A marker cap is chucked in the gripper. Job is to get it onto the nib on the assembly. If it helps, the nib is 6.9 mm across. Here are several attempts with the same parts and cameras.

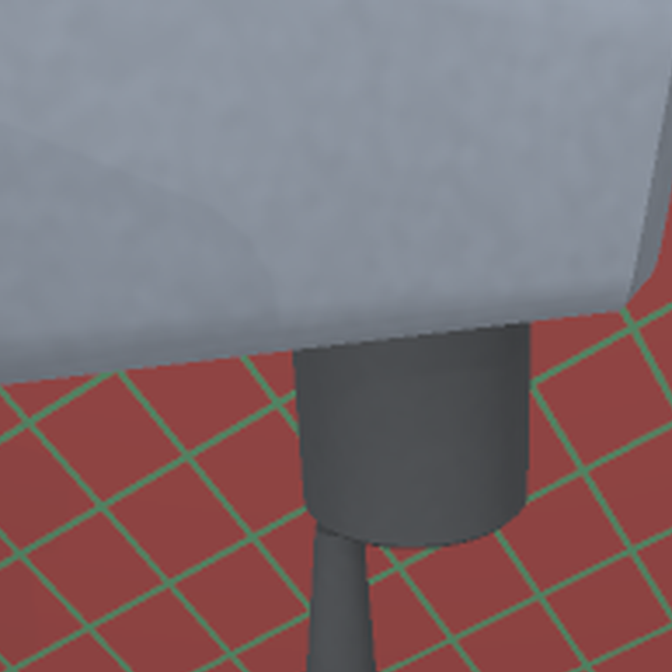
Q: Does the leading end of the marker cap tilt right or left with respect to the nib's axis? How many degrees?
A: 2° right

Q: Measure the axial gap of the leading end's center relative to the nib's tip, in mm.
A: 1.3

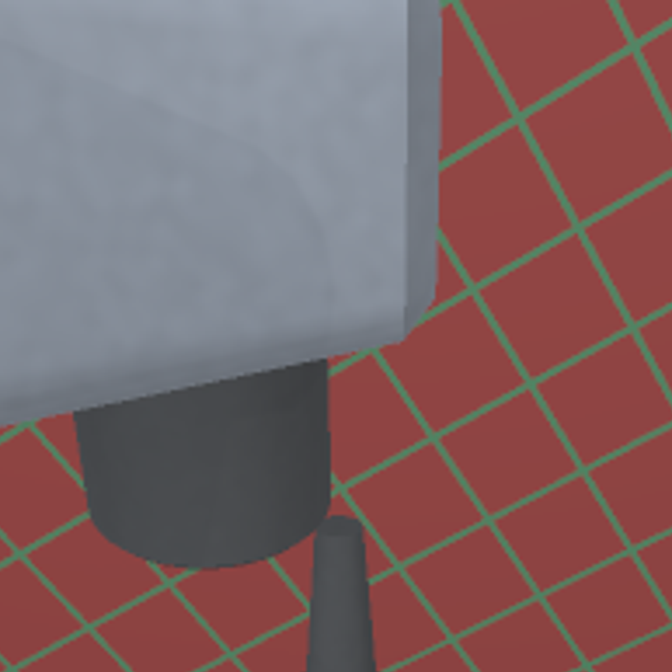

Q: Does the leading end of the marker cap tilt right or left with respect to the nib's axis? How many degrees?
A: 1° right

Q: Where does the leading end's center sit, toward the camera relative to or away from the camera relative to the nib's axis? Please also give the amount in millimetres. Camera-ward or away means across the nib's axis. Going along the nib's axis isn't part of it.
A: 3.6 mm toward

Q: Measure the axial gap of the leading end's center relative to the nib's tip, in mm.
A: 2.9

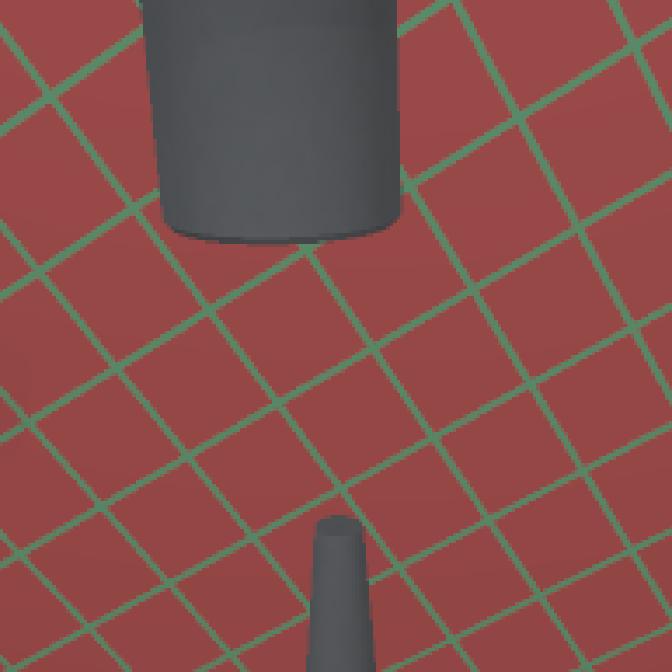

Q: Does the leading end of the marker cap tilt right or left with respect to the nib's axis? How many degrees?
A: 2° right

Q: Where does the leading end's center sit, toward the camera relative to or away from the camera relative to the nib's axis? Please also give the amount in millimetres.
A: 3.3 mm away

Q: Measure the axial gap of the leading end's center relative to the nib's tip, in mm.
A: 11.5

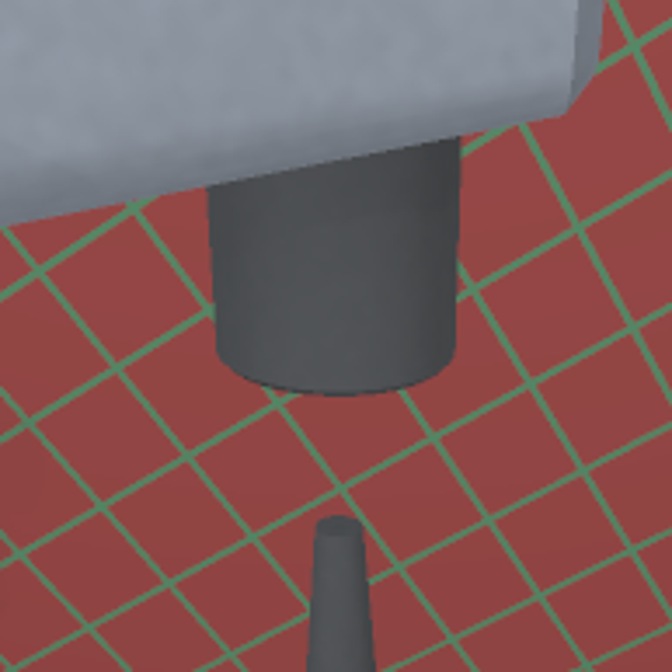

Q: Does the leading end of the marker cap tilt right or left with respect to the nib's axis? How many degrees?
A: 0°

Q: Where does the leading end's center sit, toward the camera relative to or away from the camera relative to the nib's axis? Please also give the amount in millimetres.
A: 0.0 mm

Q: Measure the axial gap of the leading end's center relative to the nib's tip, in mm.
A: 7.4

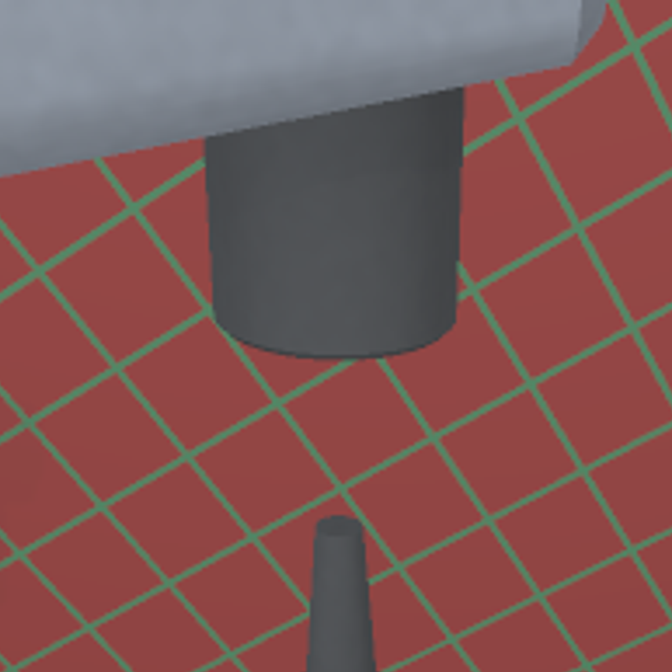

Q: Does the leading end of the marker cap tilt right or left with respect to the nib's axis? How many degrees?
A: 0°

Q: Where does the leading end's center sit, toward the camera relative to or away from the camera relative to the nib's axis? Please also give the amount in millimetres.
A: 0.3 mm toward

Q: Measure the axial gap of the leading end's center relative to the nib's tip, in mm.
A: 8.9

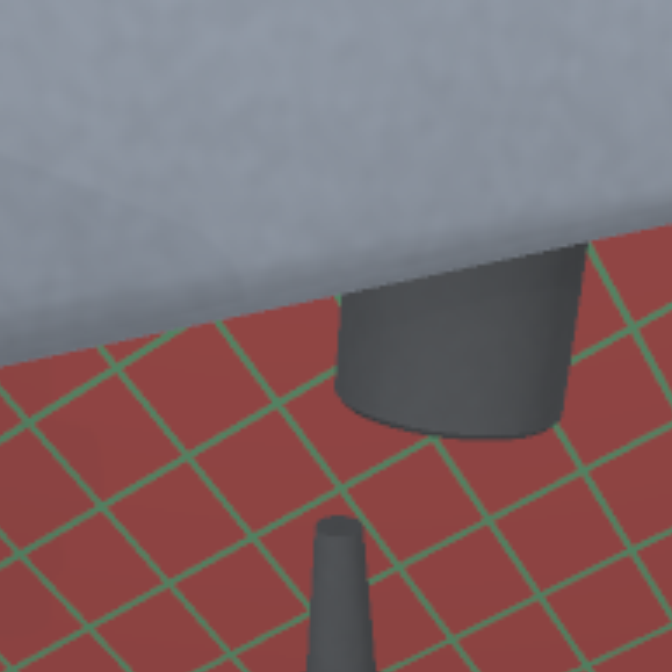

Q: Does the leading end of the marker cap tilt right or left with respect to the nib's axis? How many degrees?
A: 5° left

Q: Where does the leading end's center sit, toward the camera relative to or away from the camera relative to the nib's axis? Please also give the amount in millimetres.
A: 1.0 mm away

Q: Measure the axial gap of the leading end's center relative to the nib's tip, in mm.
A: 5.0

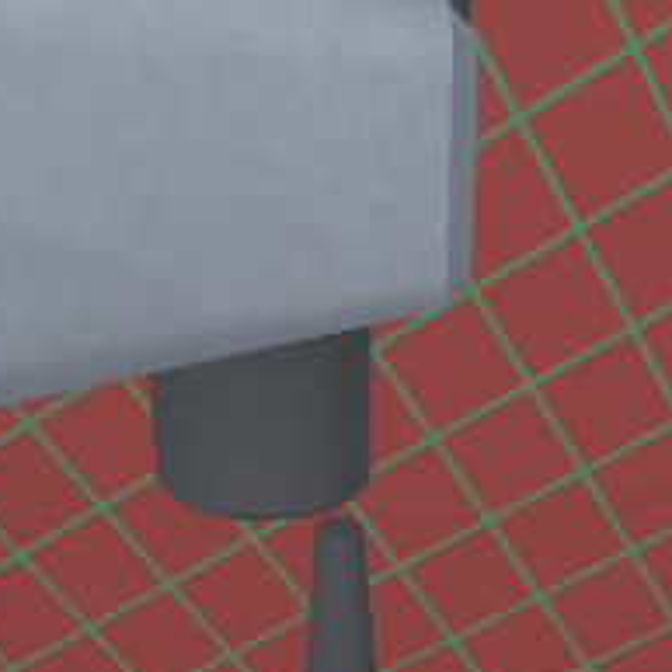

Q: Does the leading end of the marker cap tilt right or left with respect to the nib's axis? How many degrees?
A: 0°

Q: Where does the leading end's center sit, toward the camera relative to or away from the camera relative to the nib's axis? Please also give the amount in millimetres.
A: 4.3 mm away

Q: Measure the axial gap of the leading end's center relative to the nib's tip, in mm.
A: 0.3

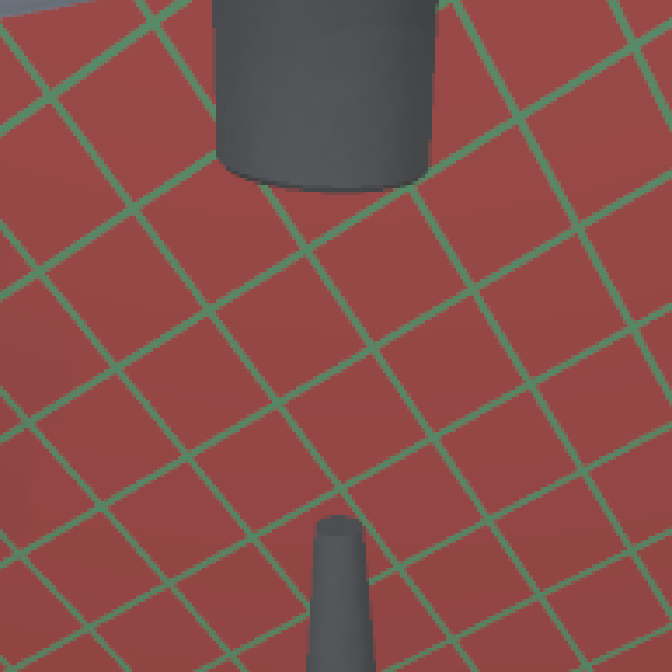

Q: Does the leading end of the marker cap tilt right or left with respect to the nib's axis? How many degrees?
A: 2° left

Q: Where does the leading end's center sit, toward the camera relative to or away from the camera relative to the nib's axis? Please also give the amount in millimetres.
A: 12.5 mm away

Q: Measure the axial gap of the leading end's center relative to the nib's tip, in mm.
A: 11.4
